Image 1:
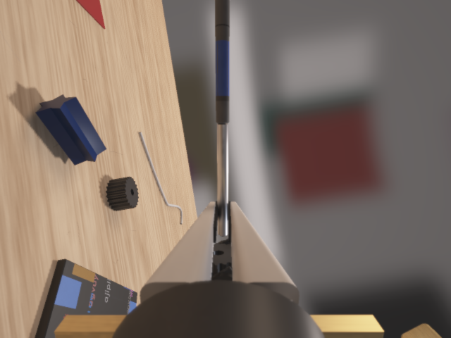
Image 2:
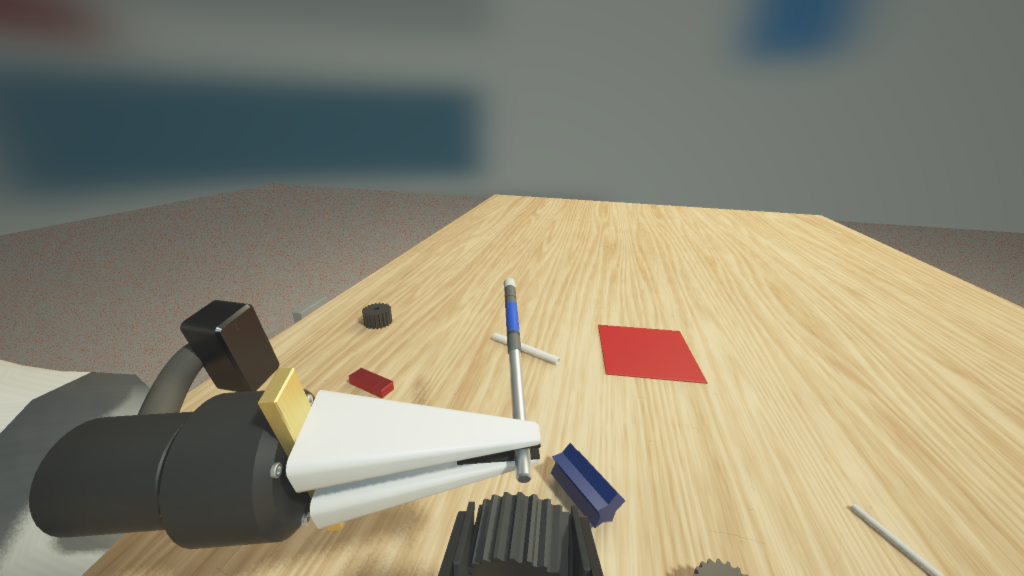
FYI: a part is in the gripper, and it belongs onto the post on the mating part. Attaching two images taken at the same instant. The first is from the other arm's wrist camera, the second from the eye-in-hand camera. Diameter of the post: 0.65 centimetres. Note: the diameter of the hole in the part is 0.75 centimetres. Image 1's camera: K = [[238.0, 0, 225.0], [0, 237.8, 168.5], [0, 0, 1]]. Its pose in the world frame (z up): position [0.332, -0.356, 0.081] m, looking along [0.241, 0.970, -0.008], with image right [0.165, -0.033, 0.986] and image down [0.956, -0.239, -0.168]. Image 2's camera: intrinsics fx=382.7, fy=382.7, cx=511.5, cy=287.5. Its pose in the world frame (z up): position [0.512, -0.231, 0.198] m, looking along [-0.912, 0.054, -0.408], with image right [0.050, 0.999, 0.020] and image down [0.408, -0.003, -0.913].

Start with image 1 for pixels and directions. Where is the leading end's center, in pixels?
(218, 252)

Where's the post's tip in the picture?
(222, 234)

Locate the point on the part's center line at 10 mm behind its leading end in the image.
(218, 267)

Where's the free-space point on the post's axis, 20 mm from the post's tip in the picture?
(222, 261)

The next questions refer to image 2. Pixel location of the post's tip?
(524, 479)

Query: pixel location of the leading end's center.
(525, 518)

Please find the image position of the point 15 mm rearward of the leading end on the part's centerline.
(519, 566)

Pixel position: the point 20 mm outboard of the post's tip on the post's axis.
(528, 536)

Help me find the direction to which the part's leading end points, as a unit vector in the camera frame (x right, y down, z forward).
[0.14, -0.54, 0.83]

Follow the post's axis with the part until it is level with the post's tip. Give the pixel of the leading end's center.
(522, 483)

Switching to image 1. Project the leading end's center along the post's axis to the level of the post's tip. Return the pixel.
(218, 234)

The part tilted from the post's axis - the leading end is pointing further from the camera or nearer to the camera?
further

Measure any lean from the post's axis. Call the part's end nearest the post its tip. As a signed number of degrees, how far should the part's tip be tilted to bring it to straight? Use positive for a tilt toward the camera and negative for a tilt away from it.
+10.7°

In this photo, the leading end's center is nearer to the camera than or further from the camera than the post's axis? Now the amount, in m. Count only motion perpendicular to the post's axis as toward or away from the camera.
nearer, 0.001 m

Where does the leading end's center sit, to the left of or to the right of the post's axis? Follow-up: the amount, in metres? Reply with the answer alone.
left, 0.003 m

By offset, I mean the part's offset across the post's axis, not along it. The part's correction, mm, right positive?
3 mm

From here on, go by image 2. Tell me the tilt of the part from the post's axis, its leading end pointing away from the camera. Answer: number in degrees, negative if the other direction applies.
0.9
